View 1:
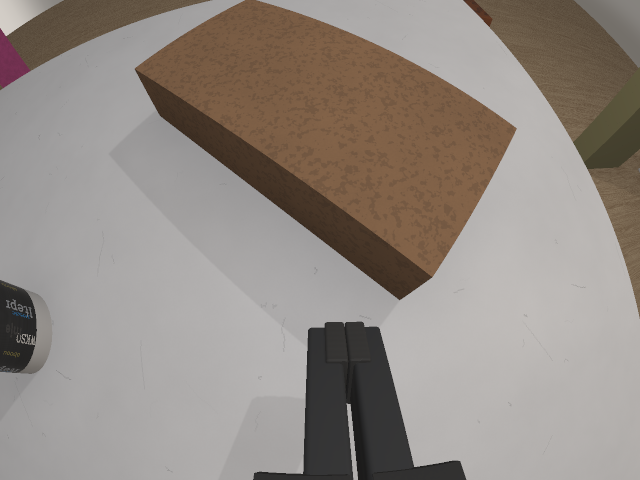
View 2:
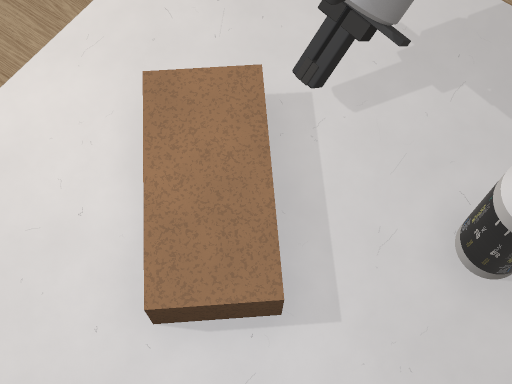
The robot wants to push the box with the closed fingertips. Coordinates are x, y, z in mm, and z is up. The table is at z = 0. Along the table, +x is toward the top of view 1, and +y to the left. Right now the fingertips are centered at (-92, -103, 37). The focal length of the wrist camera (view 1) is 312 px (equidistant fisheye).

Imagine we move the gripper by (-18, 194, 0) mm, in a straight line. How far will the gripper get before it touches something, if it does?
About 170 mm

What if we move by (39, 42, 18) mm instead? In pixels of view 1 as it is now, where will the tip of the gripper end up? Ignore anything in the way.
(229, 233)

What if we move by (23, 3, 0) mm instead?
(334, 288)

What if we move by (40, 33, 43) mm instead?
(238, 198)
